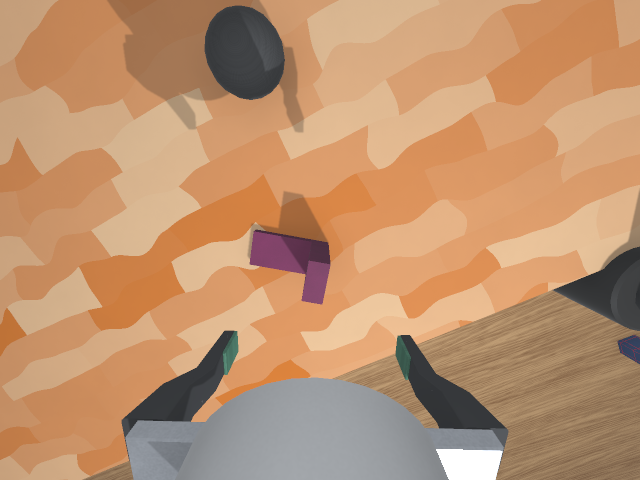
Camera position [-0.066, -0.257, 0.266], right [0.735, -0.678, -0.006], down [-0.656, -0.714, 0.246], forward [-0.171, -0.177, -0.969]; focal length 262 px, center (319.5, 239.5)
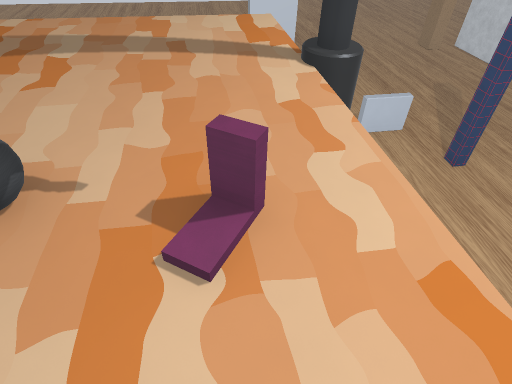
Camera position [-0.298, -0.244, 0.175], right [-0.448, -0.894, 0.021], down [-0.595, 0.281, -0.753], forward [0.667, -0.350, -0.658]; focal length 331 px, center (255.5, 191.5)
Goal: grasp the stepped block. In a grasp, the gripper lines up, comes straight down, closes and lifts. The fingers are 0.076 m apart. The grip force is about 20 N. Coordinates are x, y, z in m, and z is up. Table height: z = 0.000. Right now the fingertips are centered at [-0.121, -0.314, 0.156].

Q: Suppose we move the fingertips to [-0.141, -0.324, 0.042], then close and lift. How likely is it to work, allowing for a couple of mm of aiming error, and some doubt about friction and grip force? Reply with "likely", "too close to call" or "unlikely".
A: likely
